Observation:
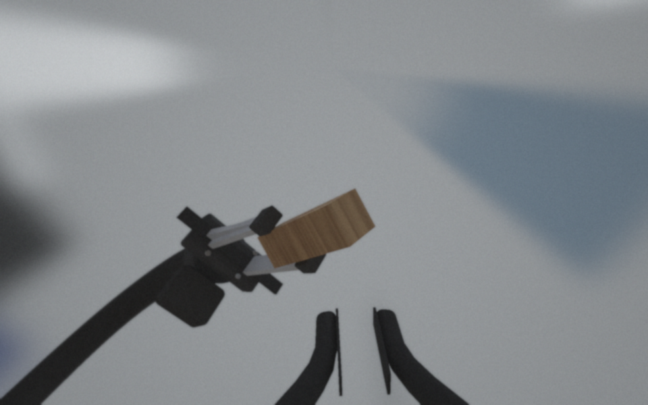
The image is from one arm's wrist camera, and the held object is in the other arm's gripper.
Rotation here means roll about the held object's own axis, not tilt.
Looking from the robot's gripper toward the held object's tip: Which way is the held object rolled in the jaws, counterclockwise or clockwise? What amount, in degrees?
Counterclockwise, 23 degrees

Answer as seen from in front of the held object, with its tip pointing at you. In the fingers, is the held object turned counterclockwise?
No

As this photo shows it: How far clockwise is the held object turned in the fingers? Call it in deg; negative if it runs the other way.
23

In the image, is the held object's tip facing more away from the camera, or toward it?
Toward
